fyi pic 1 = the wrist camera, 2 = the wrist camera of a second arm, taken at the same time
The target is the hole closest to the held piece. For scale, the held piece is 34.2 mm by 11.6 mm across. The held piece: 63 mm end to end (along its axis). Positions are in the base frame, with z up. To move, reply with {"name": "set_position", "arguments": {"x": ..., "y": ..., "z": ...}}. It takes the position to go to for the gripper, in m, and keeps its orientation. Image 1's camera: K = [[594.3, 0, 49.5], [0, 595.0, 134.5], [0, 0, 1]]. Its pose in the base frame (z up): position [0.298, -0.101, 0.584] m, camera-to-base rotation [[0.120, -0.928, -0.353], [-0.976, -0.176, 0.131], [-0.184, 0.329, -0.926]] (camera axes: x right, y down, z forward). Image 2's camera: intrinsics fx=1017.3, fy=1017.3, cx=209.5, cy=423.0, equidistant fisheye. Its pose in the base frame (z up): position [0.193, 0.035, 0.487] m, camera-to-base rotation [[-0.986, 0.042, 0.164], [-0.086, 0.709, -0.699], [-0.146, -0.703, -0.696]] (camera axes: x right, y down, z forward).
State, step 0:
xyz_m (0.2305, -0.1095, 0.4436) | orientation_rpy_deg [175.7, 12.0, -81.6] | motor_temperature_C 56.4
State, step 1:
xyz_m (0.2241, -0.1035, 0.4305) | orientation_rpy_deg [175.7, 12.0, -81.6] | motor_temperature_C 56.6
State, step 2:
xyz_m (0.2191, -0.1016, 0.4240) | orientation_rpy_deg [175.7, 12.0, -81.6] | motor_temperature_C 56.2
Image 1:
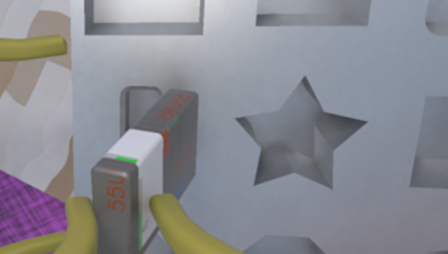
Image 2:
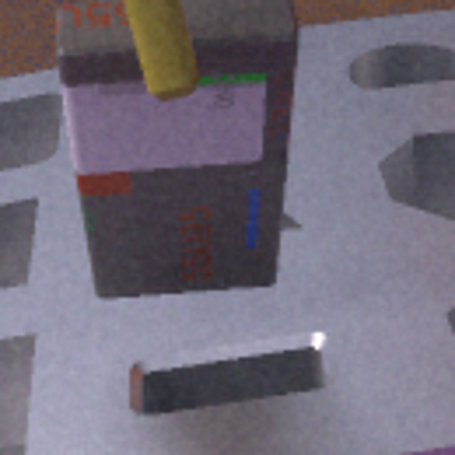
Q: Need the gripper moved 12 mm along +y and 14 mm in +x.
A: {"name": "set_position", "arguments": {"x": 0.2331, "y": -0.0896, "z": 0.4240}}
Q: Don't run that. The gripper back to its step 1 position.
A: {"name": "set_position", "arguments": {"x": 0.2241, "y": -0.1035, "z": 0.4305}}
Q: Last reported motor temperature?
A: 56.2 C
